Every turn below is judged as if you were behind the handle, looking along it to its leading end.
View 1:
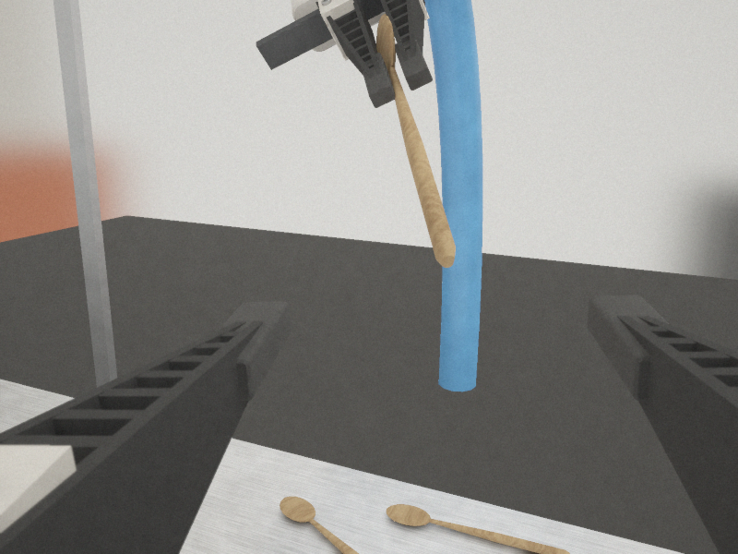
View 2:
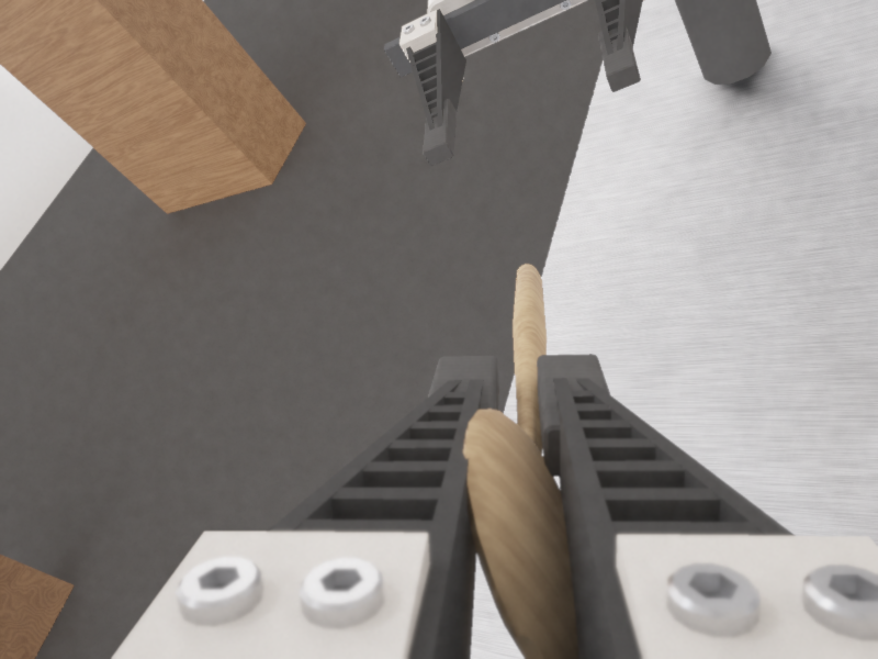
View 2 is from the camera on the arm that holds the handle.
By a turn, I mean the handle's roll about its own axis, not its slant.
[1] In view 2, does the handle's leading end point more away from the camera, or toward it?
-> Away
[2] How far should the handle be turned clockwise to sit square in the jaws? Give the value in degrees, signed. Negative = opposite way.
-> 30
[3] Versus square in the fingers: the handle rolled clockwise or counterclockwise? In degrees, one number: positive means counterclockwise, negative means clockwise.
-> 30
